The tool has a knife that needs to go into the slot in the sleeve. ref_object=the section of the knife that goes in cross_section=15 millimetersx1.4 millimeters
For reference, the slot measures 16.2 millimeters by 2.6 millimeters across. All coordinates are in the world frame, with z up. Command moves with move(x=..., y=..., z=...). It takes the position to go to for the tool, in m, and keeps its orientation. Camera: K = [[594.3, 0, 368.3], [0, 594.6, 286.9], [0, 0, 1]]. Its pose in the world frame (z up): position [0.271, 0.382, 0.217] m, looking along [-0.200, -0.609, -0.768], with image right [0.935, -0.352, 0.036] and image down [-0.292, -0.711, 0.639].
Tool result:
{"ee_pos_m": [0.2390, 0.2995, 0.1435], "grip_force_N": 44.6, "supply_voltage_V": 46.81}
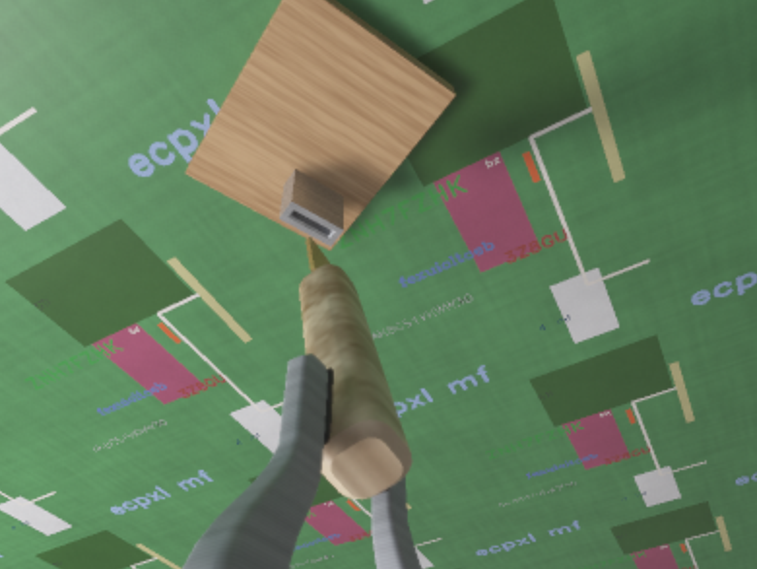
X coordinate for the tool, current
0.2390 m

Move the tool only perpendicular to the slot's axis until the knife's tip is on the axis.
move(x=0.2341, y=0.2964, z=0.1435)

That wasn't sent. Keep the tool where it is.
move(x=0.2390, y=0.2995, z=0.1435)
